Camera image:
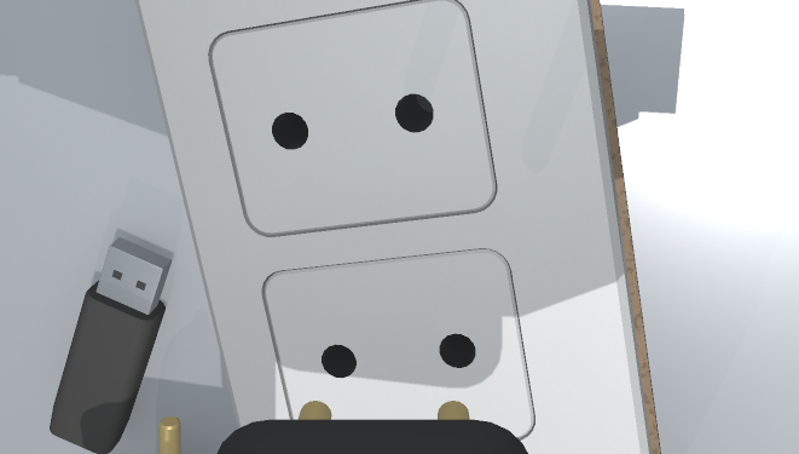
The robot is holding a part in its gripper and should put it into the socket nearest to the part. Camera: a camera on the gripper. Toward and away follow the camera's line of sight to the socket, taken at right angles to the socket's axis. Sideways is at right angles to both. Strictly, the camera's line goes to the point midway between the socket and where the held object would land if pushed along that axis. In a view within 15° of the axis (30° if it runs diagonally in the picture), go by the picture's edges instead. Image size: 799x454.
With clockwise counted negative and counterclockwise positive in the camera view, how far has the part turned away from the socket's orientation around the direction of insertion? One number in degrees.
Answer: -10°
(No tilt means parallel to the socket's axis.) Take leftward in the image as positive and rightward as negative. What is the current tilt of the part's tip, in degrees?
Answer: 9°
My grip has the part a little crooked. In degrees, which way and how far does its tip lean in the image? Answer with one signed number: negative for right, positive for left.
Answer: 9°
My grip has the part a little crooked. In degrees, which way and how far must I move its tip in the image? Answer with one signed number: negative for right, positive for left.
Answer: -9°
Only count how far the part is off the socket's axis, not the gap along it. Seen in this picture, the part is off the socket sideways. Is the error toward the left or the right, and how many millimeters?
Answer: Toward the right, 2 mm
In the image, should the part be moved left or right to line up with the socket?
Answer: Left
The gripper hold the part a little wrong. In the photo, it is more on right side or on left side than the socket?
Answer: Right side
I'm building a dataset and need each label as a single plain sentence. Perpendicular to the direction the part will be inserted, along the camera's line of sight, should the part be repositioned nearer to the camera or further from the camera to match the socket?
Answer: It should be repositioned nearer to the camera.
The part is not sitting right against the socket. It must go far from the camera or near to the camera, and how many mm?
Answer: Near to the camera, by 1 mm.
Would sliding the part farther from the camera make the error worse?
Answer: Yes
